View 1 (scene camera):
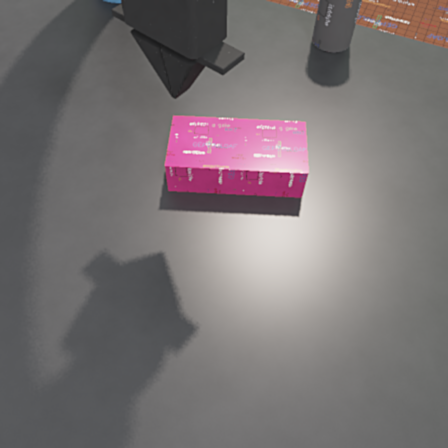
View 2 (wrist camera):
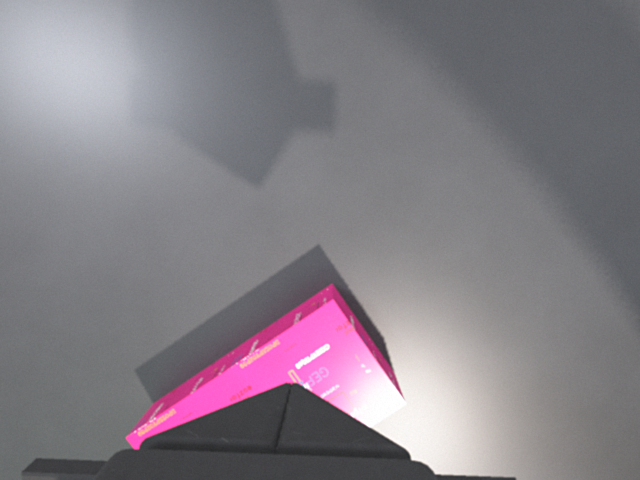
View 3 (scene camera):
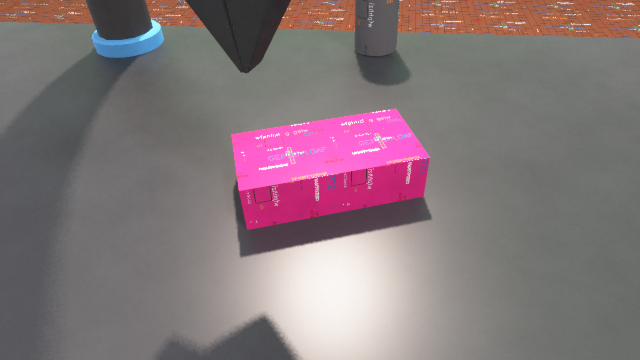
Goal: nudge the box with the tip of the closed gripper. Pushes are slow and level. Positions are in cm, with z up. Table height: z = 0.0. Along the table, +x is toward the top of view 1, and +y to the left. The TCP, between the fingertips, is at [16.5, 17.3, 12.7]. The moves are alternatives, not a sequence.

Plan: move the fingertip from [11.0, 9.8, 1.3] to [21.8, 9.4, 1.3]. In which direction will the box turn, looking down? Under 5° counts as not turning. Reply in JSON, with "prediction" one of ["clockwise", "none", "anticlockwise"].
{"prediction": "anticlockwise"}

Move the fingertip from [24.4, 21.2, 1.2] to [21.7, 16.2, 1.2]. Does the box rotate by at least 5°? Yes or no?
No

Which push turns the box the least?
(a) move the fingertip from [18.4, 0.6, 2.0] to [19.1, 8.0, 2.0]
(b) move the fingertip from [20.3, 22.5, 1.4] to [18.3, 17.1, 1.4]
(a)

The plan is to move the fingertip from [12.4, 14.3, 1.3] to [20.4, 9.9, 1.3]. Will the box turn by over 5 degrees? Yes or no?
Yes

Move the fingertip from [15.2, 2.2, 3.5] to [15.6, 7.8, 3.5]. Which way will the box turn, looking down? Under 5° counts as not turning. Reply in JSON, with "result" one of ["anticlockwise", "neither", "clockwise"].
{"result": "clockwise"}

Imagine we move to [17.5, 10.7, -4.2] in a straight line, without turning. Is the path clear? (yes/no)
no

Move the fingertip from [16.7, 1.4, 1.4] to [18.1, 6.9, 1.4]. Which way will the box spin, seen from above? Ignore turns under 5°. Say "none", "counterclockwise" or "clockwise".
none

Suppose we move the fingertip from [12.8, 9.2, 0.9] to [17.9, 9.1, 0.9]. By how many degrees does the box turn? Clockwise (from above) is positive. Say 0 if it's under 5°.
-25

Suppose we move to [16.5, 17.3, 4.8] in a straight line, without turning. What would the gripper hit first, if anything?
Nothing
